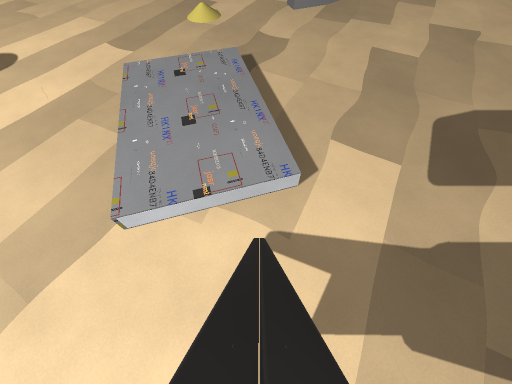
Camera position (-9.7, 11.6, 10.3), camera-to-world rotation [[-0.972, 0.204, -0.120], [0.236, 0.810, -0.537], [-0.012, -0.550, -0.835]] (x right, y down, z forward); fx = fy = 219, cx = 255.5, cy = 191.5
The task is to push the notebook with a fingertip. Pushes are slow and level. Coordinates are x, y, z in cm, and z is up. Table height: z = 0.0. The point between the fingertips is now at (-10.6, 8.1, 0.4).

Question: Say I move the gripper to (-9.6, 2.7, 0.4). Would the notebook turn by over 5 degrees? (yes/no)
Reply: no

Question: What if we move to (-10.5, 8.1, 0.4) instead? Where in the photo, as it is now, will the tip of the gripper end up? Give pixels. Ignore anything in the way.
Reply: (256, 243)
